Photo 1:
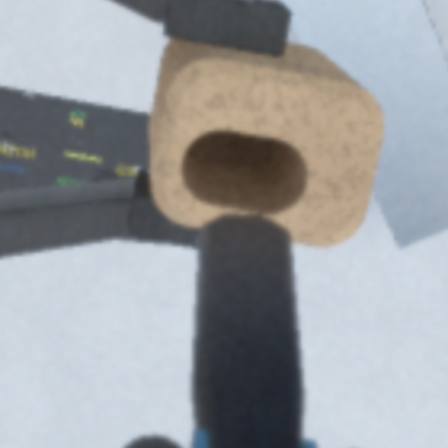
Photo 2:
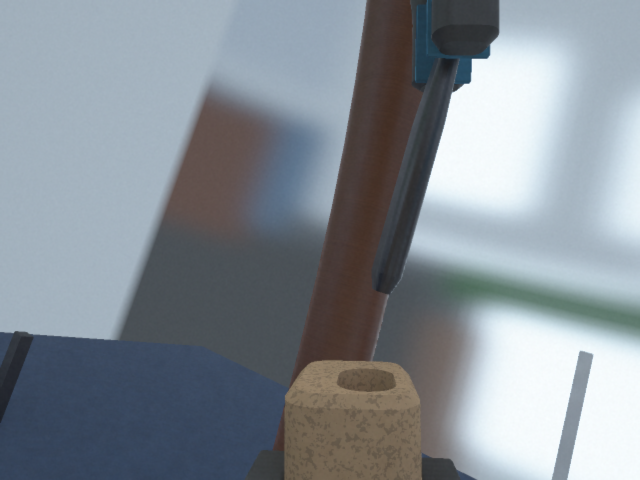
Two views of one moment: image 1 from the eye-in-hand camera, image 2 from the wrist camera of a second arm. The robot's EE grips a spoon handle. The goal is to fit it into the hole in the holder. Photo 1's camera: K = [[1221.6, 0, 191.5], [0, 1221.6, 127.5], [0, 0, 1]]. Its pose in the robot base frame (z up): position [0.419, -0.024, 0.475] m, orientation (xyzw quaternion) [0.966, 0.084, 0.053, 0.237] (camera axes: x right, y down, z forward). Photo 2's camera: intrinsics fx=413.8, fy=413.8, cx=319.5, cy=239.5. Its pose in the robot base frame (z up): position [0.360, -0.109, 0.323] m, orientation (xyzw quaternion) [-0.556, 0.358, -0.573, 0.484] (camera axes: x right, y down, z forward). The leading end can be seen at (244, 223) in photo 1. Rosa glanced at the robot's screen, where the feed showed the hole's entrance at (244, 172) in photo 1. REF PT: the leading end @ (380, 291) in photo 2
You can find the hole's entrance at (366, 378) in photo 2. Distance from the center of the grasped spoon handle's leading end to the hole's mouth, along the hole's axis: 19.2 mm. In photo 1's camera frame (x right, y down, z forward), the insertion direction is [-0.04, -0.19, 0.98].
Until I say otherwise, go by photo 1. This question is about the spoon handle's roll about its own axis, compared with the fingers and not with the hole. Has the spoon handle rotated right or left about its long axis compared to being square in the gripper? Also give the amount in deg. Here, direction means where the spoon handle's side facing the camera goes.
2.9 degrees left
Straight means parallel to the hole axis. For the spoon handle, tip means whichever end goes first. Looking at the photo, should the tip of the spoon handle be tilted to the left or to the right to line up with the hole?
To the left.
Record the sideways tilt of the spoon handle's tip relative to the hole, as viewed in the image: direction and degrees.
Right, 4.0°
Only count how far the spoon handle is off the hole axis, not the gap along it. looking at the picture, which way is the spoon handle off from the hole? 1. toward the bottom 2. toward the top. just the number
1
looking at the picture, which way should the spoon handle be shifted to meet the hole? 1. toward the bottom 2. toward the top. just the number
2
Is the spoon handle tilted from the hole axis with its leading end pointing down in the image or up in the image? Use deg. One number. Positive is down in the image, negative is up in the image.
-15.8
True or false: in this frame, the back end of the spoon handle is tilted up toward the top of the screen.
False
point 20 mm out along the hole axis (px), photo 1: (256, 203)
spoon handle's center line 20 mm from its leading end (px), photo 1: (246, 304)
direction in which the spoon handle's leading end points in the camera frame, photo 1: [0.03, -0.45, 0.89]
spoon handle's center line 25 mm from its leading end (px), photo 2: (411, 183)
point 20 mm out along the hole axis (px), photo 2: (365, 287)
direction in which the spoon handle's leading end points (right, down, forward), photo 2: [-0.28, 0.96, -0.03]
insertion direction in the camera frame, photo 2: [0.00, 1.00, -0.09]
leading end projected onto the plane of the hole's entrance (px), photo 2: (381, 380)
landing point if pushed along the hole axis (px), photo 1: (234, 192)
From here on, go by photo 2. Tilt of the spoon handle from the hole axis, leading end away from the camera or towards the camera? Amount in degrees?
0.8 degrees away
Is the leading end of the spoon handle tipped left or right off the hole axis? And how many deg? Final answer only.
16.3 degrees left
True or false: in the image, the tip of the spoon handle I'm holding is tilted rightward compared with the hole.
False
